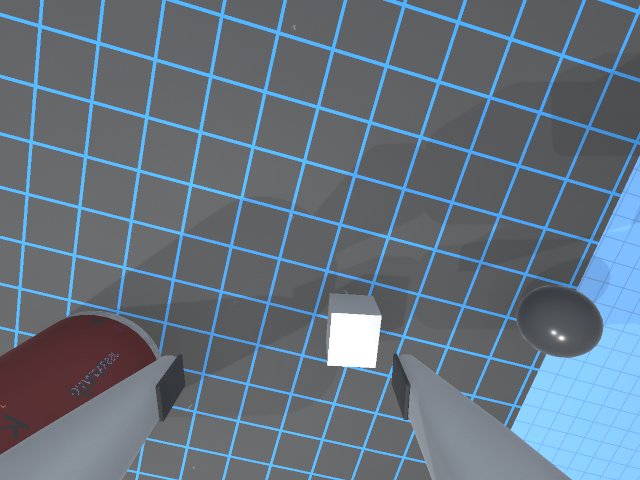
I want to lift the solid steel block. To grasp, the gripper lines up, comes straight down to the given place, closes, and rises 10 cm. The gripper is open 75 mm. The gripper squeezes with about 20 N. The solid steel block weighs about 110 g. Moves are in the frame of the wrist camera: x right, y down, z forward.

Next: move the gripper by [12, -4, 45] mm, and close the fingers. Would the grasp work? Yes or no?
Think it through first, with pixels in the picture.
Open fingertips: [246, 325] and [397, 324]
Their height above the table: 10 mm
Way in: clear.
The fingers overlap it by 13 mm from their tips.
Width at the pads: 22 mm
Once gripped, the pads press on it head-on.
Weight: about 110 g
Center of mass: [351, 328], 1 mm horizontally from the middle of where it's gripped
The pads can hold that.
Answer: Yes

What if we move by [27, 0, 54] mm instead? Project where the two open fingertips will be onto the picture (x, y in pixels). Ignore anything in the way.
[277, 329] and [420, 328]

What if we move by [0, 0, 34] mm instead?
[214, 340] and [376, 339]

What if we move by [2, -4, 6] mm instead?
[195, 352] and [393, 351]

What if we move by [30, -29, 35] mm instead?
[279, 278] and [439, 278]

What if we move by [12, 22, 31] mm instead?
[238, 390] and [403, 389]

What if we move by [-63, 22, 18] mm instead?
[48, 405] and [230, 404]

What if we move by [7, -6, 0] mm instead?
[203, 353] and [411, 352]

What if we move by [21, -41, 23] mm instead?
[255, 252] and [429, 252]
